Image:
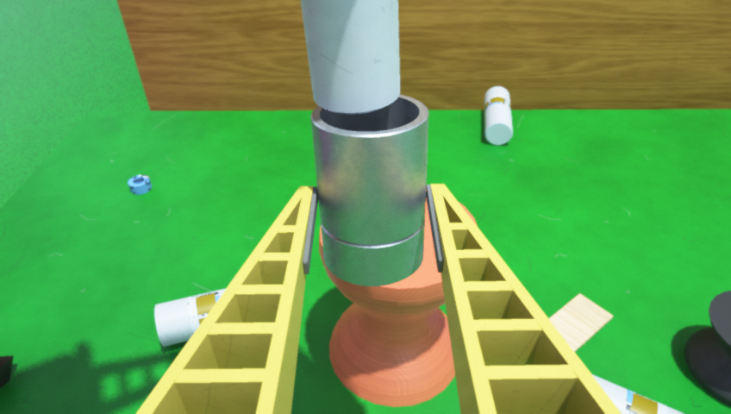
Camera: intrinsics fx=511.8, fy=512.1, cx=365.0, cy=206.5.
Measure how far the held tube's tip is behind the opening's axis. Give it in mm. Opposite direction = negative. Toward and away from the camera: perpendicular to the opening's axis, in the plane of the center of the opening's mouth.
5
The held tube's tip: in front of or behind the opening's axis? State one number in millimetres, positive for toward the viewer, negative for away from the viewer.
-5
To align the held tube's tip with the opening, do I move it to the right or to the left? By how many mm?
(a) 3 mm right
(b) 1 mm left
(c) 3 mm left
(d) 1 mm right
a
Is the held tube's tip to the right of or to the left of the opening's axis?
Left
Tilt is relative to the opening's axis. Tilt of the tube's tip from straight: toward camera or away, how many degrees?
Away, 4°
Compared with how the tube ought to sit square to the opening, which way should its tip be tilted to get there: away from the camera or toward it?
Toward it
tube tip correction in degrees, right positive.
-2
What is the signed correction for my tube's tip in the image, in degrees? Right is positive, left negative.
-2°
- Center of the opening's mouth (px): [369, 111]
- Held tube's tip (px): [356, 96]
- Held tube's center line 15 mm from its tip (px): [352, 45]
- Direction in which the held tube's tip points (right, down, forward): [0.06, 0.80, 0.59]
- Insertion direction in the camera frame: [0.03, 0.85, 0.53]
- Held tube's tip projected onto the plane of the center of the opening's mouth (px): [357, 105]
